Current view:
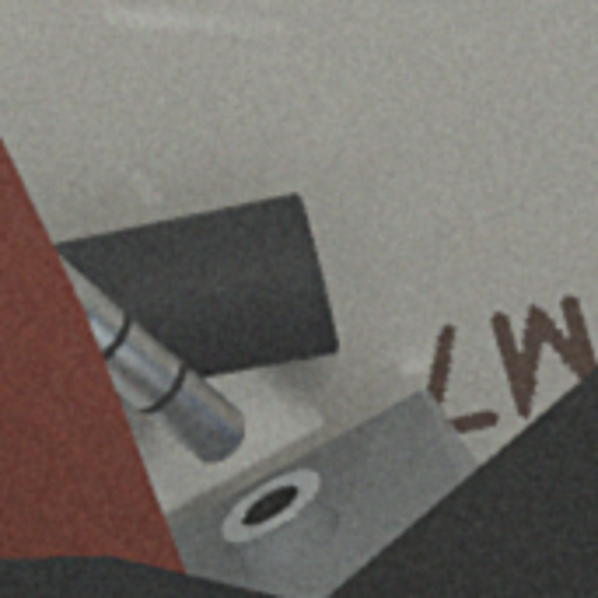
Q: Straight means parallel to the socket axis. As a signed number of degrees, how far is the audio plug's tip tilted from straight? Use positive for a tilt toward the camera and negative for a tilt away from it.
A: -12°
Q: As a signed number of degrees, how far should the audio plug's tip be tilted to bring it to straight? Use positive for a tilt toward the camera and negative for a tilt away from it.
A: +12°
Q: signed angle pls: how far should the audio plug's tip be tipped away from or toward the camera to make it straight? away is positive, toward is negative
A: -12°
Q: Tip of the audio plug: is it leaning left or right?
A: Right.
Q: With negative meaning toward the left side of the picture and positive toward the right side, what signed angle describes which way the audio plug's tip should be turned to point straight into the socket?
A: -15°
